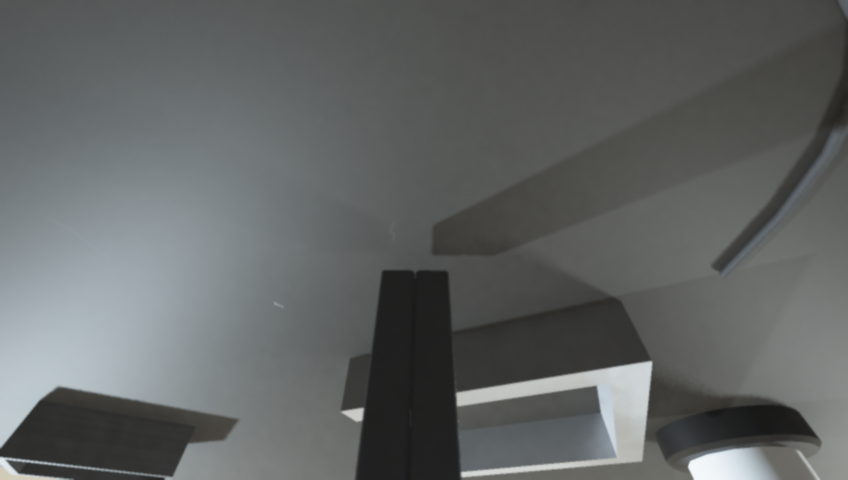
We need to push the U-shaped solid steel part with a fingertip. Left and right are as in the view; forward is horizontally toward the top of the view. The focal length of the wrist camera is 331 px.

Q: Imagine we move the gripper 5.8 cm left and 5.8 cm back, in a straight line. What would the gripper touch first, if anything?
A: Nothing

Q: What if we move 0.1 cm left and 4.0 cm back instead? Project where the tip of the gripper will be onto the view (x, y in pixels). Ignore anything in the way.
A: (415, 341)

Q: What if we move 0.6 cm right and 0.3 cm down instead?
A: (431, 277)
